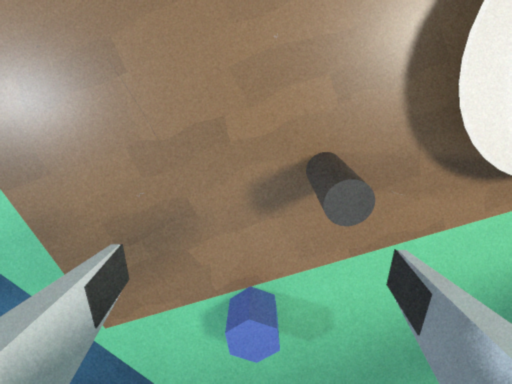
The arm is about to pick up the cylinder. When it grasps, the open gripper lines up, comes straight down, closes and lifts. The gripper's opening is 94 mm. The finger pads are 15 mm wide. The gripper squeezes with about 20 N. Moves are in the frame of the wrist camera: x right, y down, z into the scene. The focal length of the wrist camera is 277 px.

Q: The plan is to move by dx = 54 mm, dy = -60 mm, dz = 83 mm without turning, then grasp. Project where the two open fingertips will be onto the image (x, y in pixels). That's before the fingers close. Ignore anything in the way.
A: (267, 139) and (410, 141)

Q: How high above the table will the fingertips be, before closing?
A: 34 mm

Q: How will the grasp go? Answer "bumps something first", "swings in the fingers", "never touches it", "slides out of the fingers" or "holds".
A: never touches it

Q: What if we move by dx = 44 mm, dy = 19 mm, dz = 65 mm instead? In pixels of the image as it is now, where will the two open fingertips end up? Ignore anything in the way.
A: (251, 265) and (410, 268)

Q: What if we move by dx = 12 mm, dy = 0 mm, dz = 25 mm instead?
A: (180, 247) and (389, 251)
